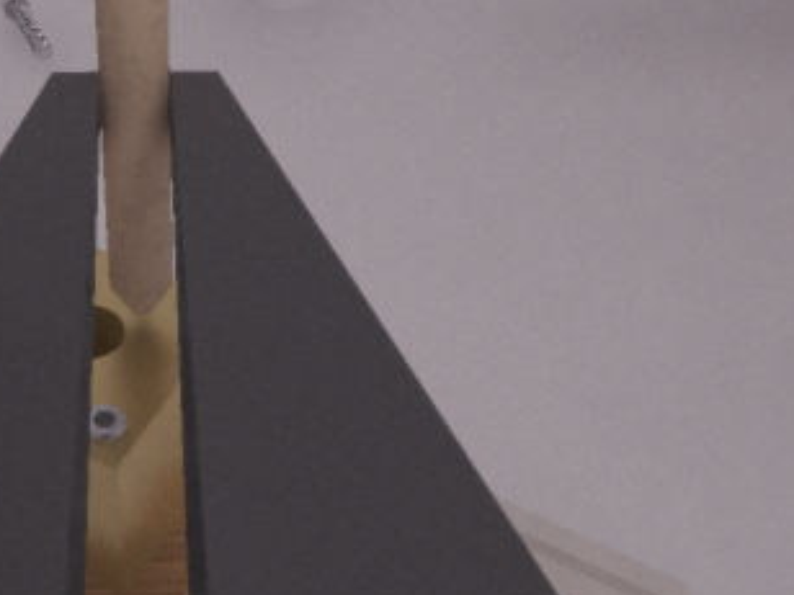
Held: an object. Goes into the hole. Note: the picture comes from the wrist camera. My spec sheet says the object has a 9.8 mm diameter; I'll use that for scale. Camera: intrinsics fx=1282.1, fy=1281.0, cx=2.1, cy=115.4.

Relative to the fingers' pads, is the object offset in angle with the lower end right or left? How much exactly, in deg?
1° right

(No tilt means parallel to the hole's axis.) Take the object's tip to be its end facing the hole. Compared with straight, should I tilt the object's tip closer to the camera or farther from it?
Farther from the camera.

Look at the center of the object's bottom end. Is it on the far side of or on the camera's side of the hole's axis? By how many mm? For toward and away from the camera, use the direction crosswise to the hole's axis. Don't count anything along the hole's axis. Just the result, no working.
2.3 mm to the far side

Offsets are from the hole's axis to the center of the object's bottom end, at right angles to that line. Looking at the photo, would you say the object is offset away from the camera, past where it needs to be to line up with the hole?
Yes

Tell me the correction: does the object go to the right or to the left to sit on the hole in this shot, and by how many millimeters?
To the left, 8.9 millimeters
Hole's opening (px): (86,331)
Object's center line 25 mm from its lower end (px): (137,179)
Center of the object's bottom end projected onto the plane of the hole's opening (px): (142,319)
